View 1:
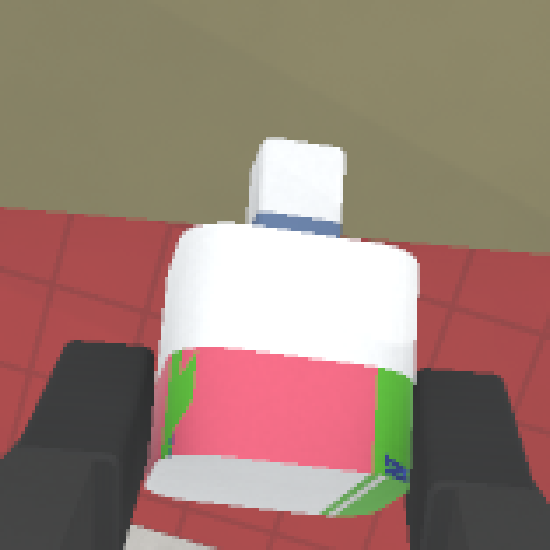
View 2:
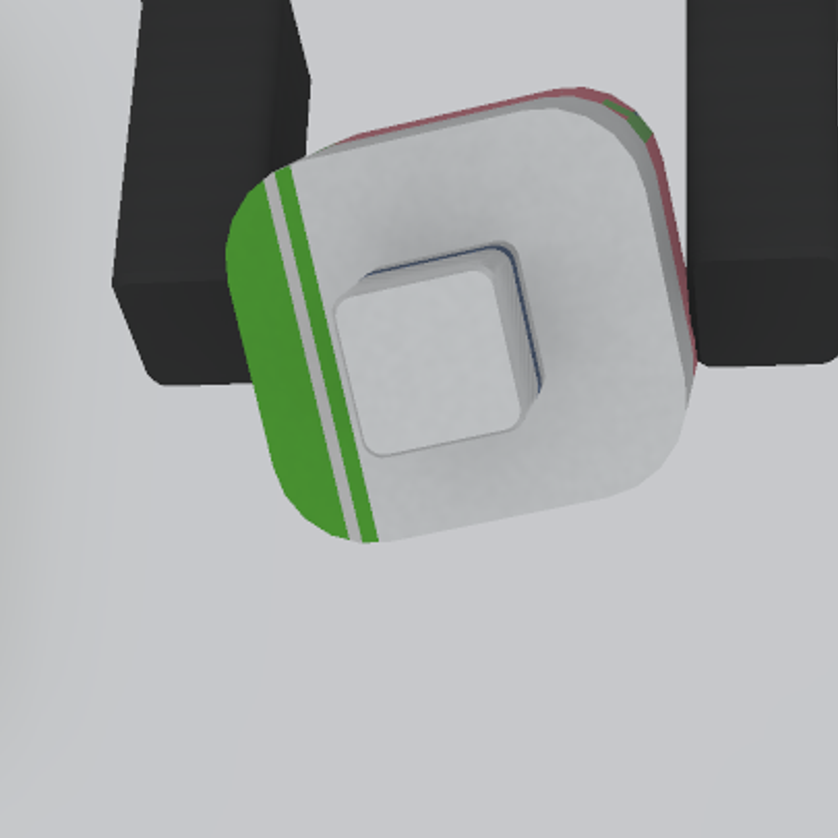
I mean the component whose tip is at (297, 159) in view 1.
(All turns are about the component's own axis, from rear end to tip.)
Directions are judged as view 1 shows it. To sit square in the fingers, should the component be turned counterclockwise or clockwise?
counterclockwise
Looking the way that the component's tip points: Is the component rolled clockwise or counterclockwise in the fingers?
clockwise
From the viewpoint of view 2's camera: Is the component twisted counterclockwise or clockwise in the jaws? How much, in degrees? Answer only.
counterclockwise, 10°
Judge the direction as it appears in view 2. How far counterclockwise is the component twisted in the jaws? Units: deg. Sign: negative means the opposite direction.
10
